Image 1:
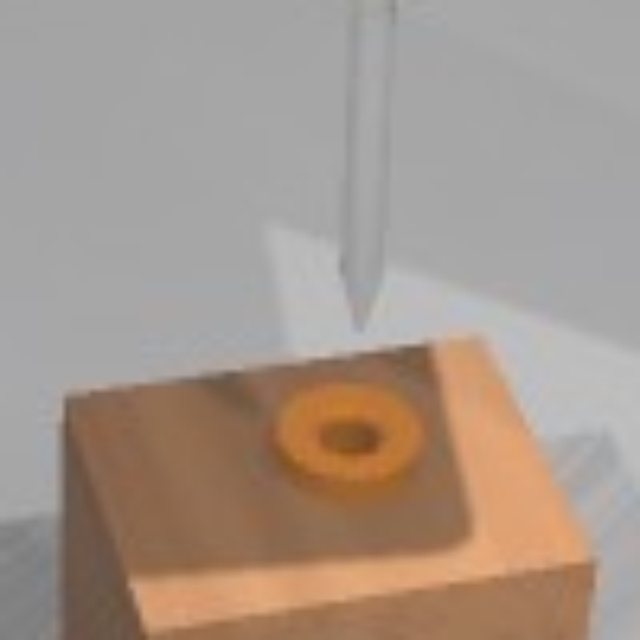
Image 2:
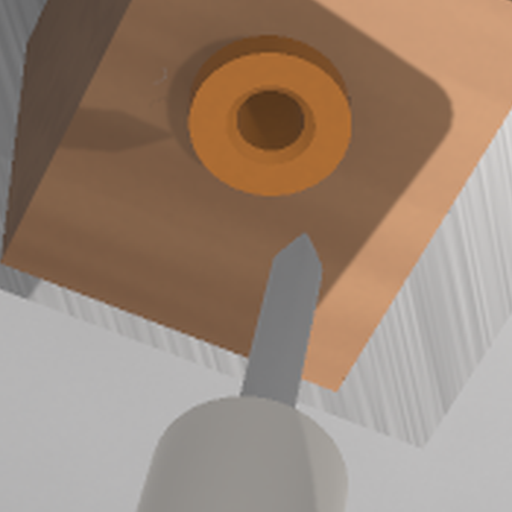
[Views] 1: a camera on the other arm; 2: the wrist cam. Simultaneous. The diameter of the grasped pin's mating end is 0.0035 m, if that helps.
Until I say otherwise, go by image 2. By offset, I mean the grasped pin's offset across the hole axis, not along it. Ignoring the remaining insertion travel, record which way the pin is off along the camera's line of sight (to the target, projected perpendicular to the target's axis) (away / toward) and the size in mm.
Away, 2.0 mm
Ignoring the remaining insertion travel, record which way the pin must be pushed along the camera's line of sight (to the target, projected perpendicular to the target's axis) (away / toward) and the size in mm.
Toward, 2.0 mm
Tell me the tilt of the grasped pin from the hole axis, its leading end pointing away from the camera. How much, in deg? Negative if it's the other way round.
6.1
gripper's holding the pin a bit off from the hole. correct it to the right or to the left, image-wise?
to the left
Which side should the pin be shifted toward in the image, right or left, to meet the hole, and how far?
Left, 1.8 mm
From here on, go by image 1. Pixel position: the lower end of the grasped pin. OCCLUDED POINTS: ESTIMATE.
(359, 331)
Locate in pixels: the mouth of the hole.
(349, 430)
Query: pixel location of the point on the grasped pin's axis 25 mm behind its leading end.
(371, 47)
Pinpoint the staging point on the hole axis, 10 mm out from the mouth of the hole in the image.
(357, 337)
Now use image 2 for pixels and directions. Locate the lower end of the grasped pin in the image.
(304, 236)
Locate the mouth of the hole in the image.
(270, 125)
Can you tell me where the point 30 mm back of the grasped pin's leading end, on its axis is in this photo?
(255, 456)
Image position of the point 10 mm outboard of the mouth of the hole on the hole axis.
(275, 193)
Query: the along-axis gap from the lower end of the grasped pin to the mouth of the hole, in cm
1.28 cm
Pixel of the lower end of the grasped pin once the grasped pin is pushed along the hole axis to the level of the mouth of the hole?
(297, 147)
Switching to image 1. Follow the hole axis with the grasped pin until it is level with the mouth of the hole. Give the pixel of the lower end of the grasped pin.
(349, 451)
